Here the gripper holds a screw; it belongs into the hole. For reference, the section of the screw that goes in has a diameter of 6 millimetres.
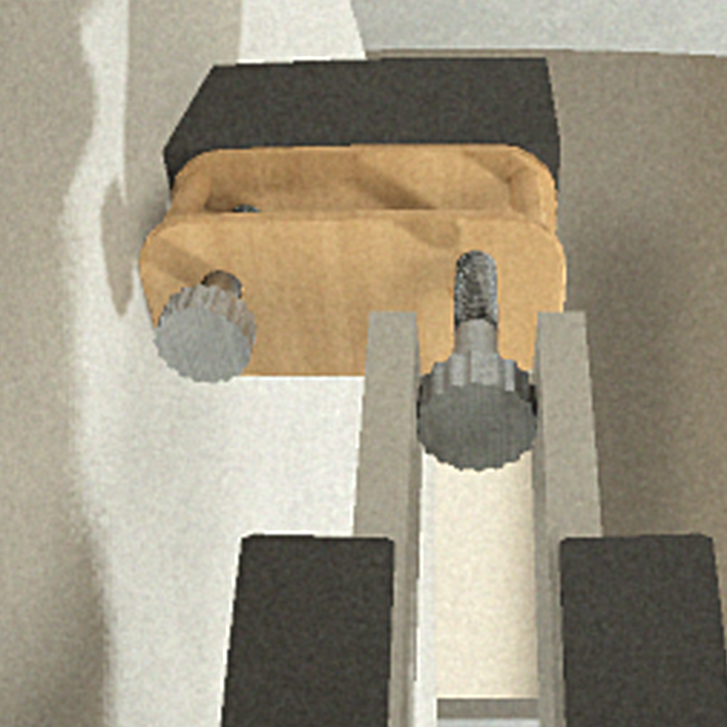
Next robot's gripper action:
Swing the screw's back end 2 degrees further from the camera, pivoting on its tip. Move the screw 1.2 mm to the left and 5.6 mm further from the camera. Then guide it straight in.
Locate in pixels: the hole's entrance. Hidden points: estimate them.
(467, 286)
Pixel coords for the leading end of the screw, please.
(475, 266)
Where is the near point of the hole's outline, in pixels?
(467, 268)
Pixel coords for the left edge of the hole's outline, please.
(445, 286)
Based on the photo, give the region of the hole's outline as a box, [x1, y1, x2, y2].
[445, 268, 489, 303]
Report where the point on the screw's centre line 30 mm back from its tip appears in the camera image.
(476, 408)
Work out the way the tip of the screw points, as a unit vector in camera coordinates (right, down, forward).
[0.00, -0.63, 0.78]
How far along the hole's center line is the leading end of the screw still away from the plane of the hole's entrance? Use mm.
2.6 mm
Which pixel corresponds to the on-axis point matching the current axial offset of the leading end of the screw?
(467, 297)
